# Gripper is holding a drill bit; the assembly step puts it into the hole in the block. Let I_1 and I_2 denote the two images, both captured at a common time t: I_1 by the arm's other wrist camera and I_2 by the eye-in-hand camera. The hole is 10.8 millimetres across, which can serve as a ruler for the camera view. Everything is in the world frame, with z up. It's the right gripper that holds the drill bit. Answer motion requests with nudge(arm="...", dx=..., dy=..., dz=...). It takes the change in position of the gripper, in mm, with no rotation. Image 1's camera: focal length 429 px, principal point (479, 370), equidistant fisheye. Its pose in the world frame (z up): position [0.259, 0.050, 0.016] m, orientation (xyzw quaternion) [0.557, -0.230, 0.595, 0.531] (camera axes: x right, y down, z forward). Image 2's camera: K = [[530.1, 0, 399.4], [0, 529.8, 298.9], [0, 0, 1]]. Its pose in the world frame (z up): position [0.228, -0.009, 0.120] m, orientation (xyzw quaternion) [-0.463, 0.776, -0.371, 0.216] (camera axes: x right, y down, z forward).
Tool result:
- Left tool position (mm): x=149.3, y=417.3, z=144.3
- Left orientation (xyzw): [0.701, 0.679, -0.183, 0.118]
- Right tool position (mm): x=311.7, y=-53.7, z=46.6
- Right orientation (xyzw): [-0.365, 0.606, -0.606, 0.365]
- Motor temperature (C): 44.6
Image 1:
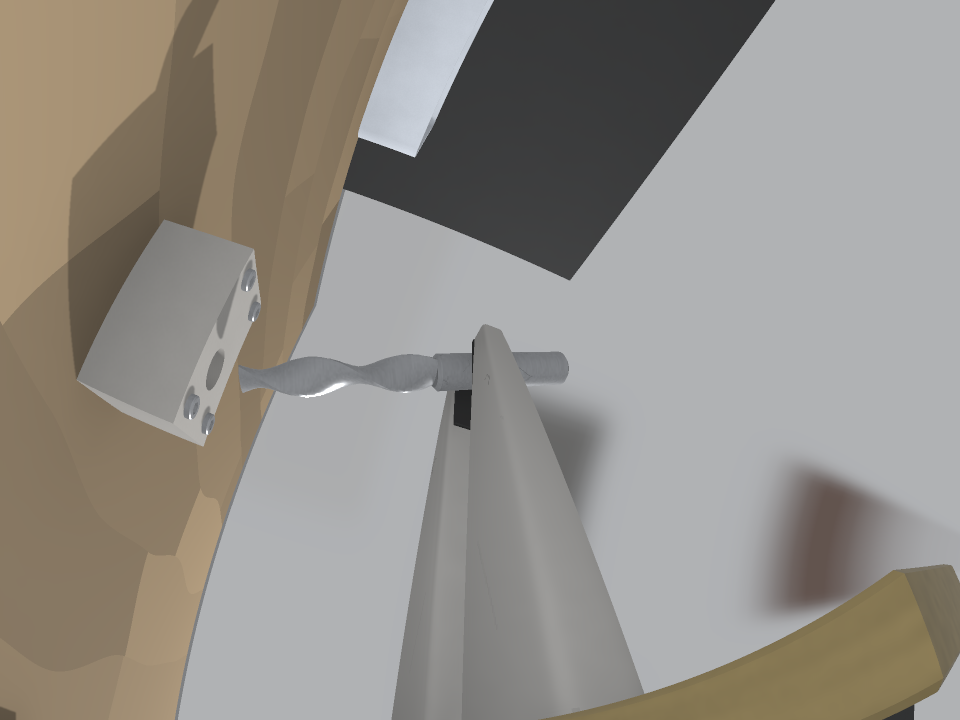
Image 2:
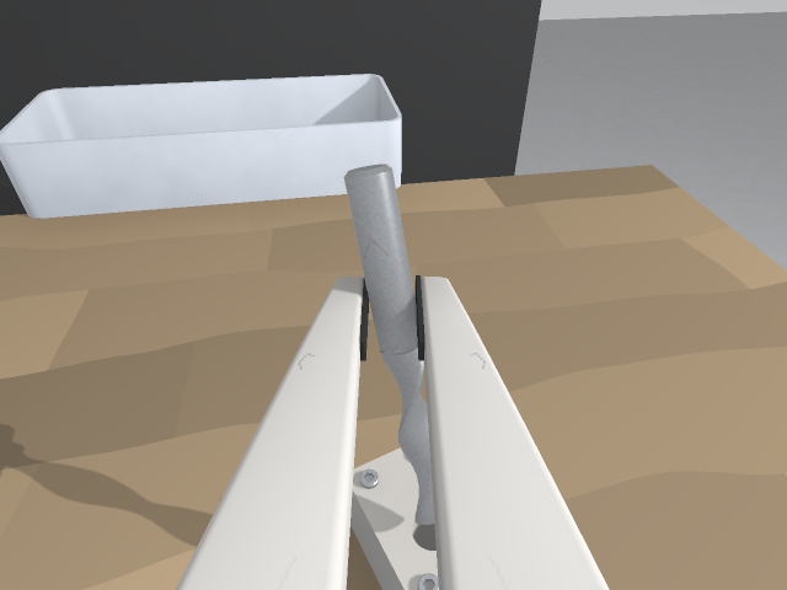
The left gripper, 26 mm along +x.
nudge(arm="left", dx=26.0, dy=0.0, dz=0.0)
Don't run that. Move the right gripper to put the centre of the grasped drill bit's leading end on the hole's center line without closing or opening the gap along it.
nudge(arm="right", dx=0.1, dy=-0.1, dz=0.0)
